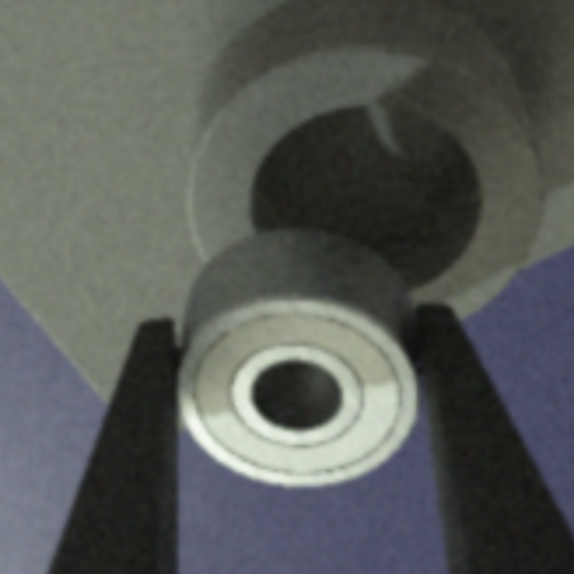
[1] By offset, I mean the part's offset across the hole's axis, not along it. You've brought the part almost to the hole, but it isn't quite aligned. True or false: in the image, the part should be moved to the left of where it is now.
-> False
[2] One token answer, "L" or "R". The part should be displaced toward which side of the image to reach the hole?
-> R
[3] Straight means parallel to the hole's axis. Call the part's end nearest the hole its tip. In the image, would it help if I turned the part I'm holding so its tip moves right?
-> No
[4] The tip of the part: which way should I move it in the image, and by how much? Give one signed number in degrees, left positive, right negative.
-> 3°
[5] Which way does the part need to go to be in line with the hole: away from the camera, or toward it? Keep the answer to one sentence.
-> It needs to go toward the camera.
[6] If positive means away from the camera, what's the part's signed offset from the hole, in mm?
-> +6.5 mm
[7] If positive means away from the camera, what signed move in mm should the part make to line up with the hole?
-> -6.5 mm
